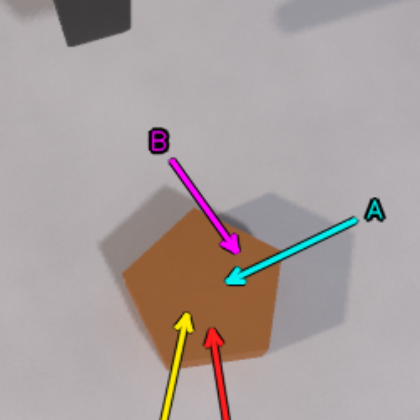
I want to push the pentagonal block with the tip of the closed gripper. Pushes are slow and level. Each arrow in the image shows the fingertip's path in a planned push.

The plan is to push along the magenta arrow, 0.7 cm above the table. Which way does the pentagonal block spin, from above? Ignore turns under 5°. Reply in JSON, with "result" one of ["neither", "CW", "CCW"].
{"result": "CW"}
